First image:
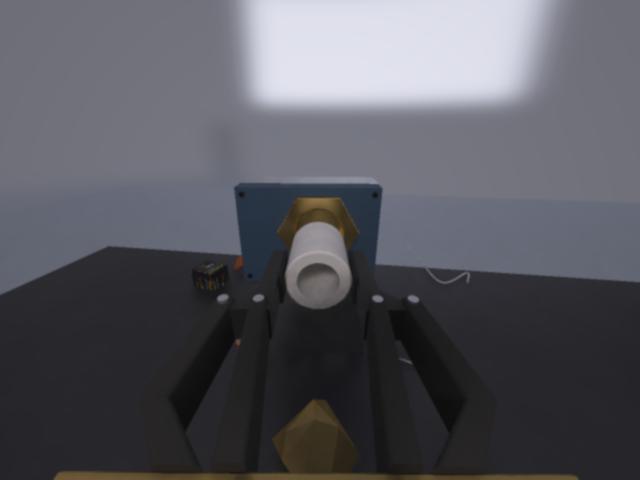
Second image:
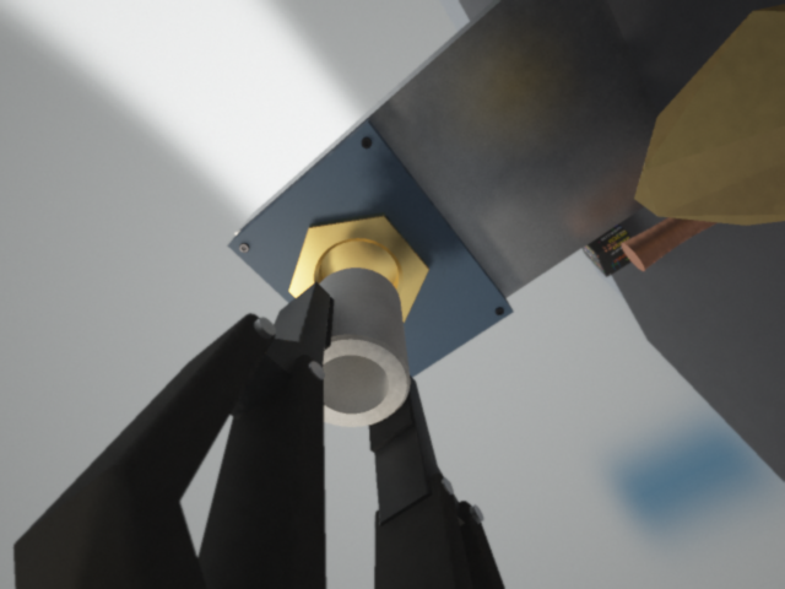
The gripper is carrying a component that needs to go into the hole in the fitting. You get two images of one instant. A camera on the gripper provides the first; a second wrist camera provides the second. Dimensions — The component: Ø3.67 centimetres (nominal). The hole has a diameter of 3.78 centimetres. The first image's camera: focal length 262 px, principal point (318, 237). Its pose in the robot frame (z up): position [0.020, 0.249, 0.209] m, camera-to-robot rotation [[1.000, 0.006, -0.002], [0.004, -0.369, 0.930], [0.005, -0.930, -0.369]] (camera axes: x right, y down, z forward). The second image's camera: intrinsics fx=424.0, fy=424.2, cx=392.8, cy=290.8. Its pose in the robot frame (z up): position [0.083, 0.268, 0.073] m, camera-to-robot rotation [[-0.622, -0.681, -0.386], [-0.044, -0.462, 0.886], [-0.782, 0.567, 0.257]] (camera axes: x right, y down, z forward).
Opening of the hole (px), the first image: (318, 233)
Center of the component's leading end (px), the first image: (318, 246)
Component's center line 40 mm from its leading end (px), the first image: (318, 274)
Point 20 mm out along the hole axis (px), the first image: (318, 243)
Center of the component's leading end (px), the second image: (356, 308)
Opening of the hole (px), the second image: (358, 280)
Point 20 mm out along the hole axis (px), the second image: (357, 301)
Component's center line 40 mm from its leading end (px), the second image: (352, 368)
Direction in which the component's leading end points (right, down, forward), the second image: [-0.04, -0.46, 0.89]
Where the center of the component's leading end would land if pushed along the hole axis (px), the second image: (358, 280)
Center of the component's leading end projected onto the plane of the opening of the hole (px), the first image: (318, 233)
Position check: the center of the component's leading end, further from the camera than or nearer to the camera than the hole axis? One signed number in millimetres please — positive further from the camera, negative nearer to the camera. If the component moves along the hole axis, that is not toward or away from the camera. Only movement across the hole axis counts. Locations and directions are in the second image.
-0.1
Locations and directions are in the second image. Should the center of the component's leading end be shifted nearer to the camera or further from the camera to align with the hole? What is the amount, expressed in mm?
Further, 0.1 mm
